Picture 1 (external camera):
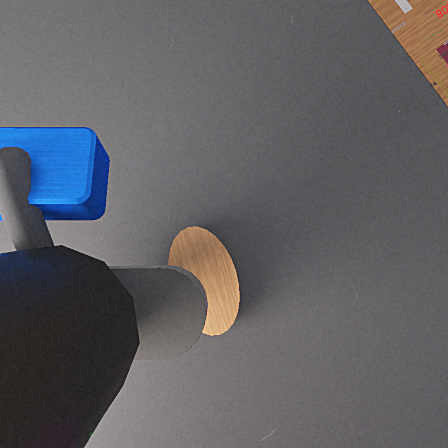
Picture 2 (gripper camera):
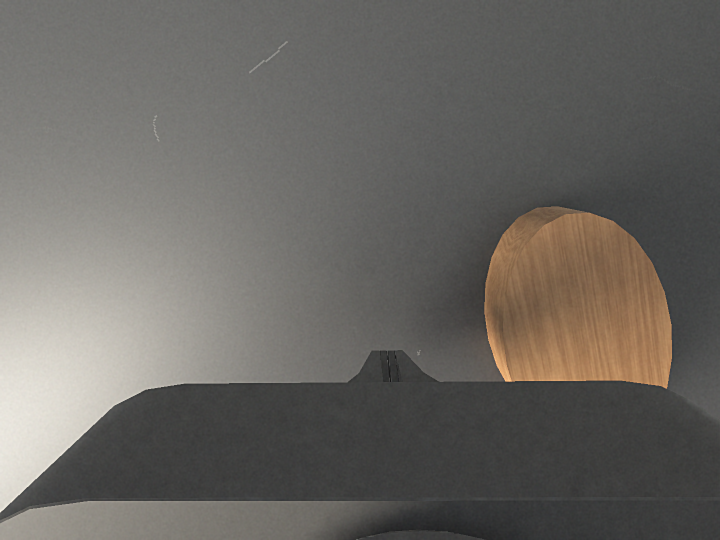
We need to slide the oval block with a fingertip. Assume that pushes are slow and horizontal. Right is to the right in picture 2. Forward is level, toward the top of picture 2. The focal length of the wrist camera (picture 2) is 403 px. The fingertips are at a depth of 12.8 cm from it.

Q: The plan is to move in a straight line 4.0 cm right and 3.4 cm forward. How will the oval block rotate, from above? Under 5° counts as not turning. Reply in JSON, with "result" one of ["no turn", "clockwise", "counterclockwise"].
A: {"result": "clockwise"}
